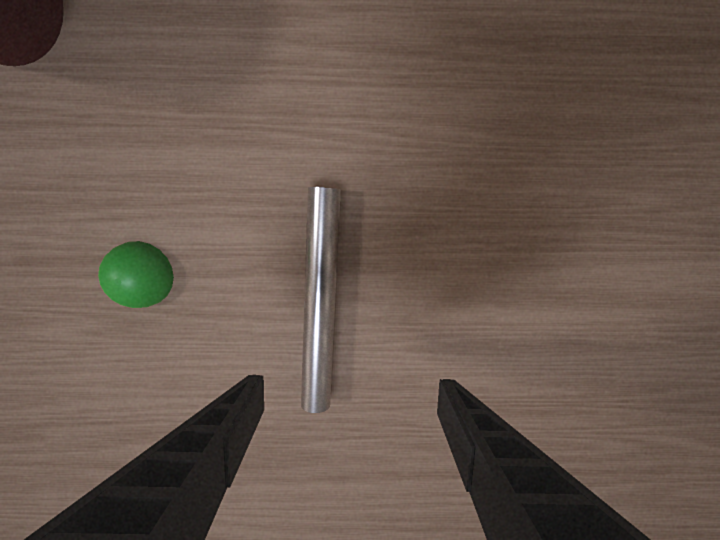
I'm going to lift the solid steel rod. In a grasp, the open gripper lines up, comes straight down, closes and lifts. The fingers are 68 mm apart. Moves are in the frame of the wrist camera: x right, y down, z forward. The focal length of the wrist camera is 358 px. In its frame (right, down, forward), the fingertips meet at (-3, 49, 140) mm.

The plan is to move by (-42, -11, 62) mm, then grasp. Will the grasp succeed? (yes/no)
no
